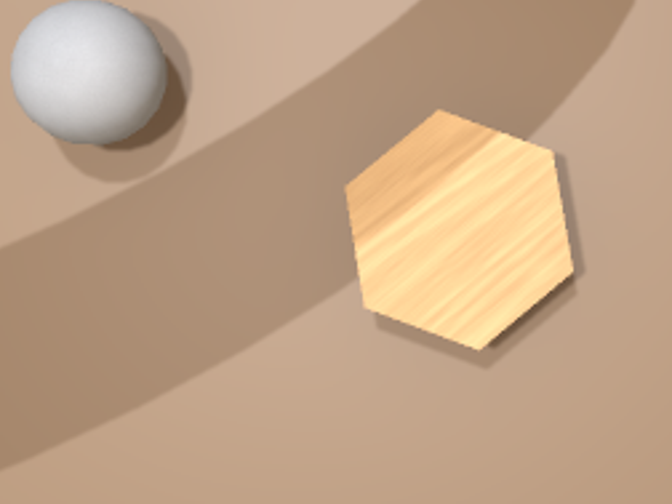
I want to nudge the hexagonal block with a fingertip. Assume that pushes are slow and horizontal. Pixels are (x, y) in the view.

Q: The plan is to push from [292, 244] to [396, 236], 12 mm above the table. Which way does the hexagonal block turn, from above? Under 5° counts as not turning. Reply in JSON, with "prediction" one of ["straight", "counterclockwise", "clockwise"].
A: {"prediction": "straight"}
